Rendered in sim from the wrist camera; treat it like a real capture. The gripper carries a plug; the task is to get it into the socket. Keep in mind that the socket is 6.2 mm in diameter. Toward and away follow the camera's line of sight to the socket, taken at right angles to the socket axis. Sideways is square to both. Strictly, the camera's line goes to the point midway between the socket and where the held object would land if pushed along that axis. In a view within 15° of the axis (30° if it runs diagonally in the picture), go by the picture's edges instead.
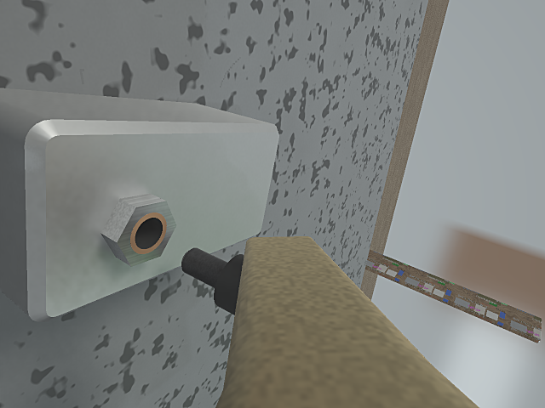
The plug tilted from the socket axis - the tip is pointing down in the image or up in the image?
Down

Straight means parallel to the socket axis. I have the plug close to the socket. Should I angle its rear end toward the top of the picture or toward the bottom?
Bottom

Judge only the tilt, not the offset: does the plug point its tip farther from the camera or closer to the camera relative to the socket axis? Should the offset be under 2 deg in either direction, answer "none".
Closer

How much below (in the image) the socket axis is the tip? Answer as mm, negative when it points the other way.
0.7

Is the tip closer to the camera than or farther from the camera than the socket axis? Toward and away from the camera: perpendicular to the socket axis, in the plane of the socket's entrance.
Farther

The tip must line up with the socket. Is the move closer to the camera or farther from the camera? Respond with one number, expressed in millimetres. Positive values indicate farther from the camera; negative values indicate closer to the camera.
-11.2

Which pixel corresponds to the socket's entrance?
(149,233)

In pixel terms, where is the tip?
(188,258)

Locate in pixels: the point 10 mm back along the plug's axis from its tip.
(227,278)

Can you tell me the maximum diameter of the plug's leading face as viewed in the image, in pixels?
19 px

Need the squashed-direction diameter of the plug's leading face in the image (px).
10 px

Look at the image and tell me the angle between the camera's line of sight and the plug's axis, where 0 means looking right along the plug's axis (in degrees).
57 deg

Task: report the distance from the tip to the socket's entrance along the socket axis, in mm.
2.1 mm

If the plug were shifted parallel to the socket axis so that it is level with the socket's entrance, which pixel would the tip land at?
(180,254)

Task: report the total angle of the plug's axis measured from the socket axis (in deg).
3 deg
